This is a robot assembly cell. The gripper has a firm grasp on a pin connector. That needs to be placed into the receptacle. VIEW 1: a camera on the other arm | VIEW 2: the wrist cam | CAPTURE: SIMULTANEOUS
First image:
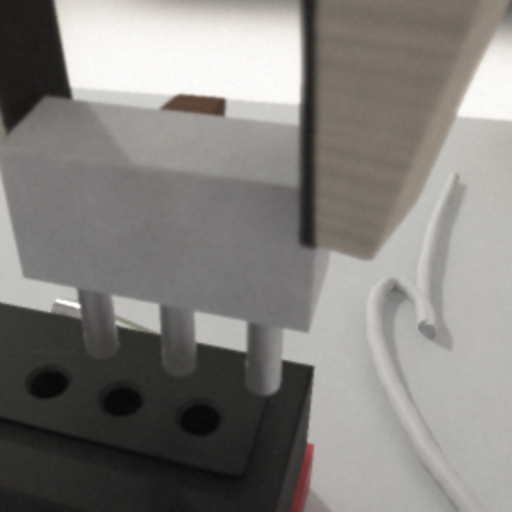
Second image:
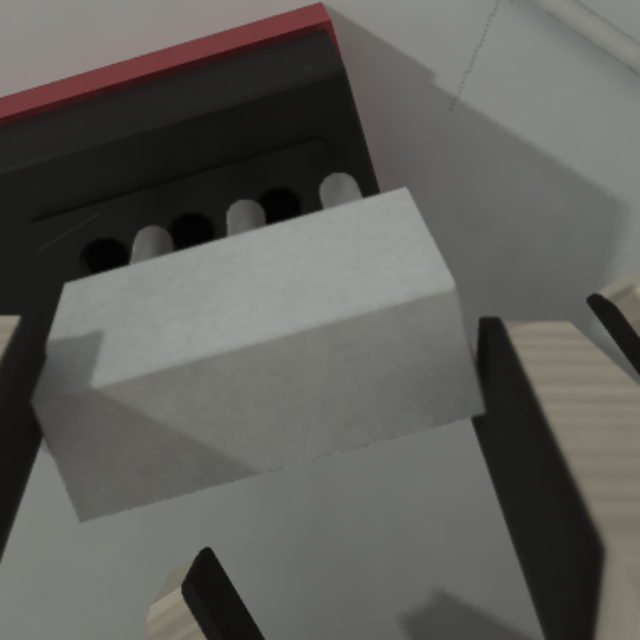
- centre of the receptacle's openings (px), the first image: [122, 398]
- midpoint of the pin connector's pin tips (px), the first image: [180, 364]
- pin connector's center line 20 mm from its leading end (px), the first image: [173, 253]
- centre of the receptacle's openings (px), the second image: [193, 237]
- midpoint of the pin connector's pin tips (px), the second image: [245, 216]
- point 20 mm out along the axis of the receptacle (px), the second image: [189, 321]
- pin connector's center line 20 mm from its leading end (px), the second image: [252, 303]
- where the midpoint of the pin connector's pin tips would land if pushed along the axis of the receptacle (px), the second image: [243, 196]
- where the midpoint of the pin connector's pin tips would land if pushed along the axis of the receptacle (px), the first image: [181, 392]

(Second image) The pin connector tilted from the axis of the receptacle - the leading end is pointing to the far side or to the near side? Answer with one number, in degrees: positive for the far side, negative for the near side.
0

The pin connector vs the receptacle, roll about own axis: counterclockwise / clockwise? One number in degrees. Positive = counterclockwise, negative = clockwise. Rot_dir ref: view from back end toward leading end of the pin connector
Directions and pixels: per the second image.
0

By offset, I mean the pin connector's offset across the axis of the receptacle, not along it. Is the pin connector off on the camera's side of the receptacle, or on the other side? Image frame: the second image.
the camera's side

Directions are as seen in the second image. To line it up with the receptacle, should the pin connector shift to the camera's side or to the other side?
the other side

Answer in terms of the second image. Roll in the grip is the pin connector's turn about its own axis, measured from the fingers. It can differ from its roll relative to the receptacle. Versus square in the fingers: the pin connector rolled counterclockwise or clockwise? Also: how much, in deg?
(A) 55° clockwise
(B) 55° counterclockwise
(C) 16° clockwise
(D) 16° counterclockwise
D
